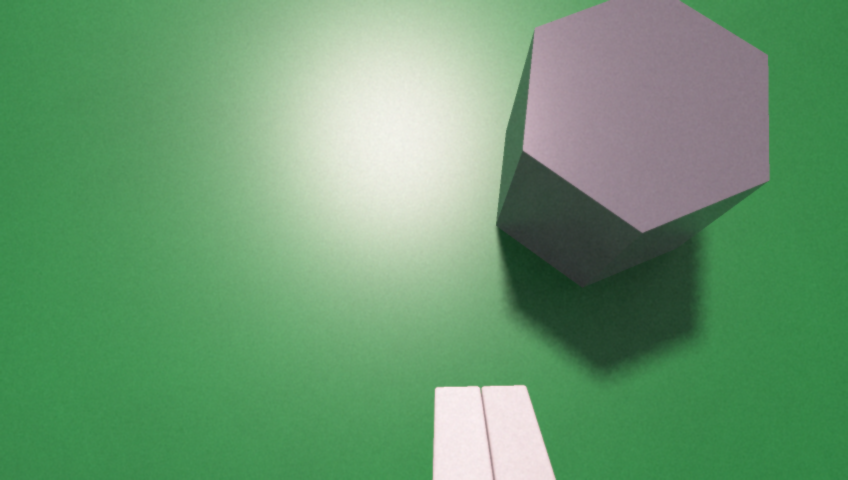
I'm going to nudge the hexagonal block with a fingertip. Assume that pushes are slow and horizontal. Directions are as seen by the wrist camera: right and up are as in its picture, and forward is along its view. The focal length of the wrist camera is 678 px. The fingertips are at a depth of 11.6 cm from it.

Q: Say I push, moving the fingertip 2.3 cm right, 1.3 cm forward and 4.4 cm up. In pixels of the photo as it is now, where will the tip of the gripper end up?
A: (595, 185)

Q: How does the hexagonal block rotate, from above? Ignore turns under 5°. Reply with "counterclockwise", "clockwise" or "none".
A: none

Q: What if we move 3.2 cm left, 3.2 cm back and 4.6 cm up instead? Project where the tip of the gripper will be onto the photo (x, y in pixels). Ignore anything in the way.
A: (238, 139)

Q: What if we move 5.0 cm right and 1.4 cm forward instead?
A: (737, 416)

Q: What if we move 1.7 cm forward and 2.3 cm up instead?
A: (472, 296)
